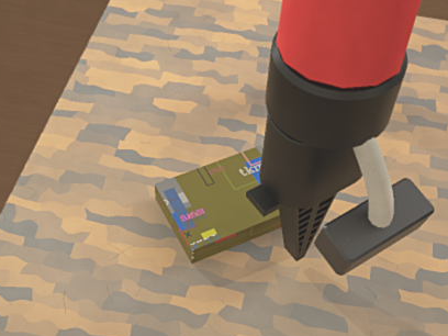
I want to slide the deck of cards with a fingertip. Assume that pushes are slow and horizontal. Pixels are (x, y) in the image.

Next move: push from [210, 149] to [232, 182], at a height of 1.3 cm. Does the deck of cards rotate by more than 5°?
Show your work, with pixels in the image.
In the image, it goes mostly down.
The center of mass is at [227, 201].
The push's line passes right of the center of mass.
Pushing down, right of the center of mass, turns it clockwise.
Answer: Yes.
